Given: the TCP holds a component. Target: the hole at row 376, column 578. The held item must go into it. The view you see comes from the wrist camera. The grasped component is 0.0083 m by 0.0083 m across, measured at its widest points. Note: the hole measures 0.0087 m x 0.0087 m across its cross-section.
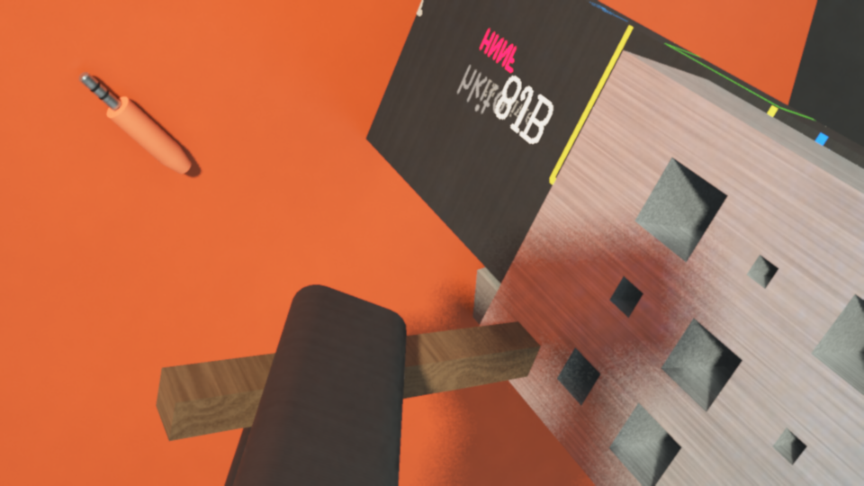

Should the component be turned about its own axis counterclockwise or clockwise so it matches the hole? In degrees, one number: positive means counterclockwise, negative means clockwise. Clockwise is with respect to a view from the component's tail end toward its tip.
0
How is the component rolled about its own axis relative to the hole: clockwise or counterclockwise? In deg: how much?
0°
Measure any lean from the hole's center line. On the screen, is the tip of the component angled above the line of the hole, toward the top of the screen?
Yes
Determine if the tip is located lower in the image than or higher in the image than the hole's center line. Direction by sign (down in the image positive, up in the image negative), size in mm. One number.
-6.0
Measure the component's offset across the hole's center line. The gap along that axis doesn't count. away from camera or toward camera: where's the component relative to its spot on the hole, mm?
away from camera, 7.9 mm
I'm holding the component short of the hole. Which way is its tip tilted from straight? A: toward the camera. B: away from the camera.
A
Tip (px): (522, 348)
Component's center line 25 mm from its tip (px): (424, 364)
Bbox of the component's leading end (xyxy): [505, 321, 540, 376]
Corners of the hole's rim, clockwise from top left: (575, 347), (600, 374), (581, 406), (556, 378)
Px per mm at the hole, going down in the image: 4.8
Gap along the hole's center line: 8.1 mm
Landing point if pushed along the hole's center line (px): (549, 348)
